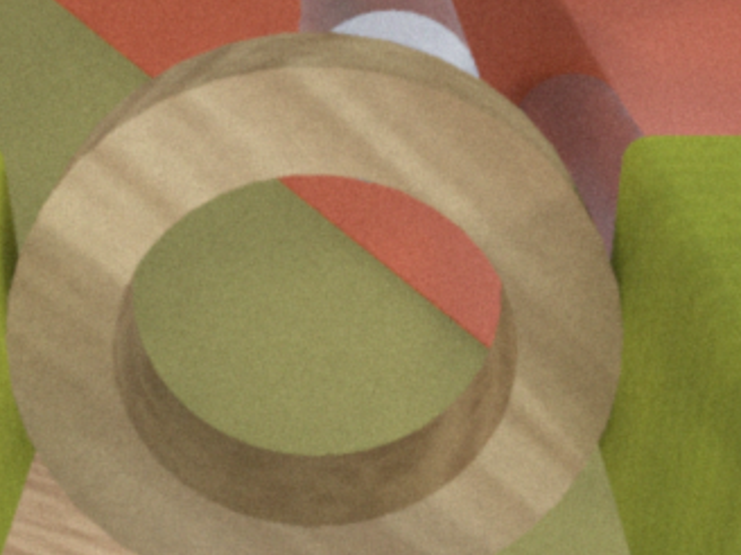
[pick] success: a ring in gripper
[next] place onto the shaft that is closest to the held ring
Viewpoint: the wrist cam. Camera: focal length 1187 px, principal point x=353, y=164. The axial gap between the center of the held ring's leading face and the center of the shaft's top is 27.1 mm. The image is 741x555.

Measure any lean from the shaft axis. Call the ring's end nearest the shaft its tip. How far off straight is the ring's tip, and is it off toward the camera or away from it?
2°, away from the camera
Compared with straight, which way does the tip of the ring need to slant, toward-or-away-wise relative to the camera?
Toward the camera
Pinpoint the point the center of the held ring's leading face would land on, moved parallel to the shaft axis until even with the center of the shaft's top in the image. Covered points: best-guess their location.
x=317, y=128
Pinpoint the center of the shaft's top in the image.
x=390, y=108
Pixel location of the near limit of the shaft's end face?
x=386, y=43
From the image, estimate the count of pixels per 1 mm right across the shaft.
12.6
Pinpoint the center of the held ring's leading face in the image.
x=317, y=301
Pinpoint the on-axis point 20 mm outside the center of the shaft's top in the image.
x=407, y=221
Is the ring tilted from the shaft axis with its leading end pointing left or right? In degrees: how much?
right, 1 degree
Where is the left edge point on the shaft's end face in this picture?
x=321, y=114
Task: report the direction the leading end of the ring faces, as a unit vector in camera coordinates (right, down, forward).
[-0.01, -0.37, 0.93]
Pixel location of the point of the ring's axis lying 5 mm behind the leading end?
x=316, y=344
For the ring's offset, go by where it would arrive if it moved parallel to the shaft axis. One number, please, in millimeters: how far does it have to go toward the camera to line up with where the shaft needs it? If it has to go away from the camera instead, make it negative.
+1 mm
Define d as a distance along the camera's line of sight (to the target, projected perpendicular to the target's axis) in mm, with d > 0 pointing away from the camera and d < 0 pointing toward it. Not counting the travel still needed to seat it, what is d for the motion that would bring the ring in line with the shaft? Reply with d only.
-1
